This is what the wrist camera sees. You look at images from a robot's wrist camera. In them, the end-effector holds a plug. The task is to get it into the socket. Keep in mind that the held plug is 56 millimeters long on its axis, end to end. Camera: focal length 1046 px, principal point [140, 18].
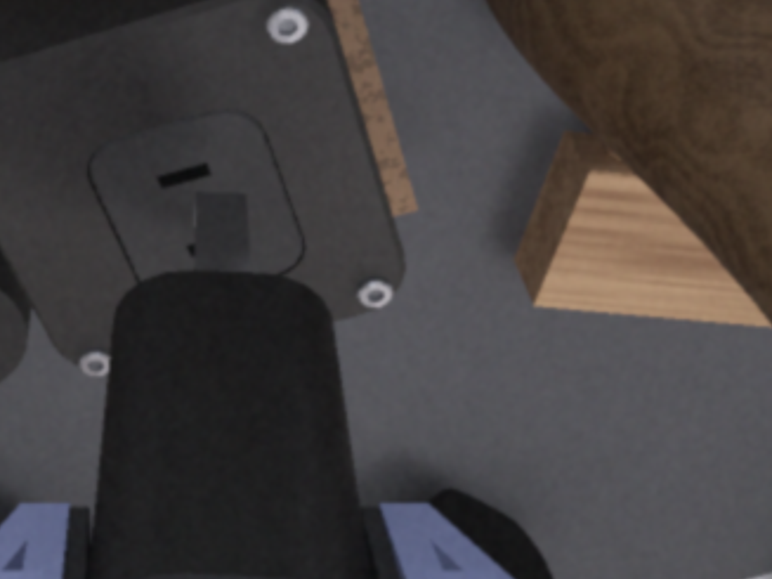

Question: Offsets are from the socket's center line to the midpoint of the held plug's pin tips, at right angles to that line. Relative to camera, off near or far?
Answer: Near
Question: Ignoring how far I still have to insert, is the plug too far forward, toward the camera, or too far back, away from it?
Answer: It's too far forward.
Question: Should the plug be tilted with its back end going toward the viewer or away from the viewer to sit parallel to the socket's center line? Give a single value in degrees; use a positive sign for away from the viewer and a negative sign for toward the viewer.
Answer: 0
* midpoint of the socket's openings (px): [198, 211]
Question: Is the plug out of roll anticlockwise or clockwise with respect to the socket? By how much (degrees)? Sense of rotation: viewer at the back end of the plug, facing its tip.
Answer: 19° clockwise
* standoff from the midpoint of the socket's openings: 6.8 mm
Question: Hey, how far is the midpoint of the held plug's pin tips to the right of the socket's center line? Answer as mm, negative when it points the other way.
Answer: 2.4
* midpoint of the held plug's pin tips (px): [218, 234]
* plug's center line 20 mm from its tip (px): [221, 355]
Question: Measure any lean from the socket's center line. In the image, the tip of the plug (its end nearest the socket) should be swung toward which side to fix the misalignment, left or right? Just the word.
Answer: left
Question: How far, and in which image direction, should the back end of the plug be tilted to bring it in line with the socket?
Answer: 3° to the right
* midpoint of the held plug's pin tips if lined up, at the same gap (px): [201, 246]
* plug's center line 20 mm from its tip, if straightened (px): [230, 355]
